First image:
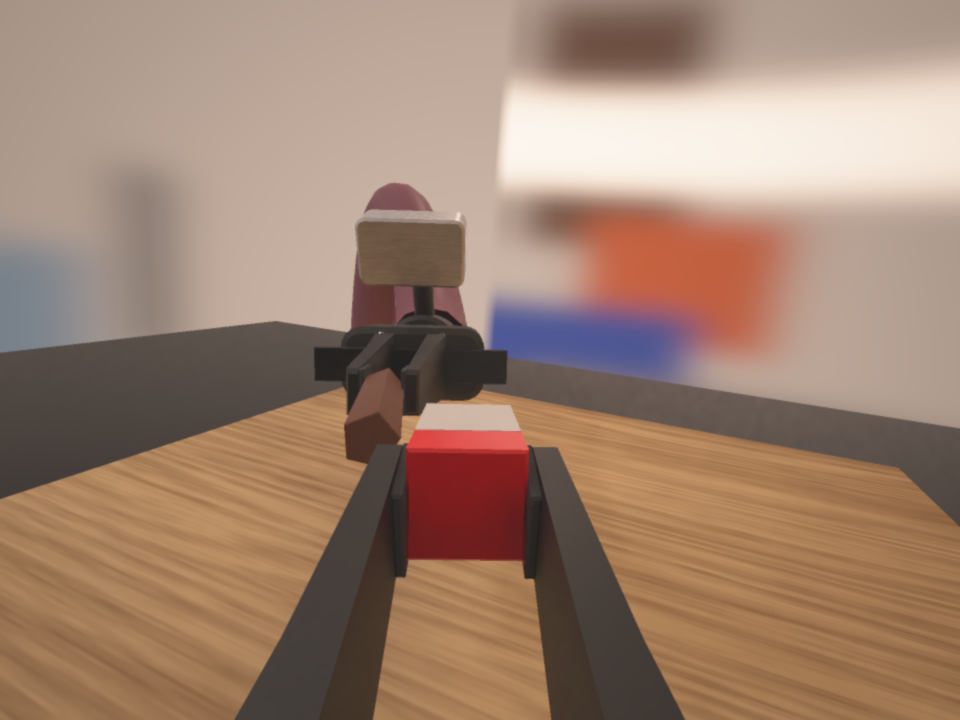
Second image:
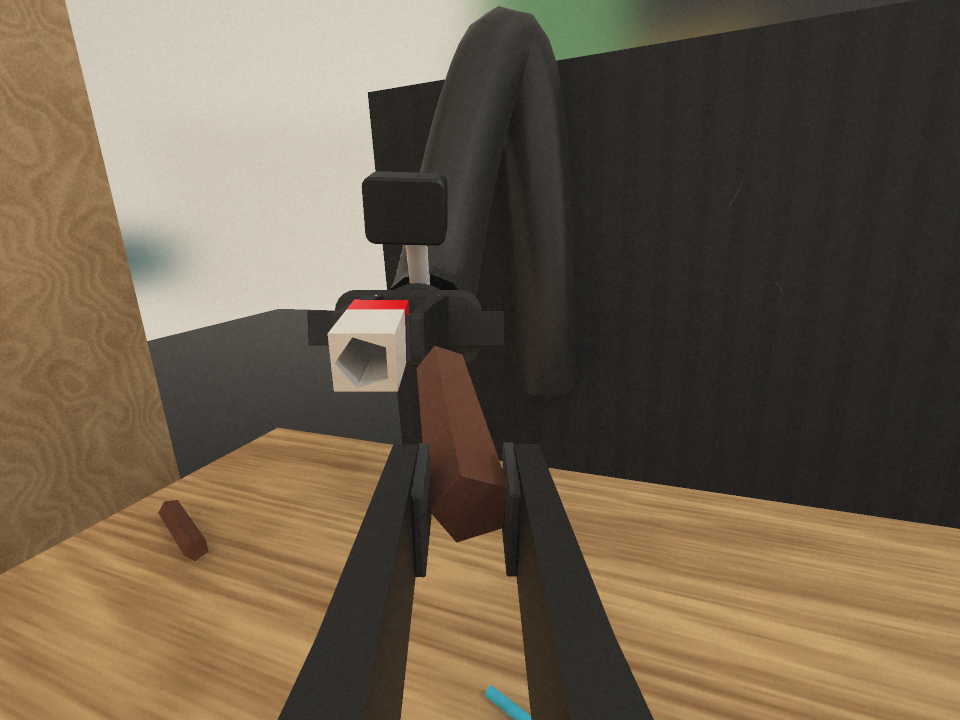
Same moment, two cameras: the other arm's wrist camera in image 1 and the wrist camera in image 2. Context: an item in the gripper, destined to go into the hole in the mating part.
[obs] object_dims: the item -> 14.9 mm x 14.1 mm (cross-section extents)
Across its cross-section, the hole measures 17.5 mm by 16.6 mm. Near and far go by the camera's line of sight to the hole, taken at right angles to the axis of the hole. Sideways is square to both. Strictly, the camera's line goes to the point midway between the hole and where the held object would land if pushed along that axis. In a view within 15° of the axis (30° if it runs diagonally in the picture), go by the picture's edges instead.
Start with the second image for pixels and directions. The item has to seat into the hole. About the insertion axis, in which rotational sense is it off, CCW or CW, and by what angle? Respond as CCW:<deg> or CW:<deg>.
CW:3
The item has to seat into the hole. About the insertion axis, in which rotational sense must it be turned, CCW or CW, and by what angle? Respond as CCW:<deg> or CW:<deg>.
CCW:3
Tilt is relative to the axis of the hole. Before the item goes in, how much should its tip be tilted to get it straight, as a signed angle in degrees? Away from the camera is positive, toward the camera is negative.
-4°
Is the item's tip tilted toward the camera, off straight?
No.
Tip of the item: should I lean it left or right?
Right.
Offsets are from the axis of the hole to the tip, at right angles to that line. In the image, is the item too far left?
No
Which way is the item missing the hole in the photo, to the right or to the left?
It's missing it to the right.
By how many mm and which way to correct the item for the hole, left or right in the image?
24 mm left
